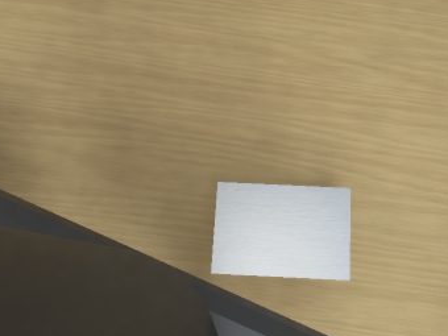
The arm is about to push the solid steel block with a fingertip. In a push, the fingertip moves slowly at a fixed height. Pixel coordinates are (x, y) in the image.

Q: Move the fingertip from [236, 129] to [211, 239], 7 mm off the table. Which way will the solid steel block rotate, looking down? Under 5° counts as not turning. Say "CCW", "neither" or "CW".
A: CCW
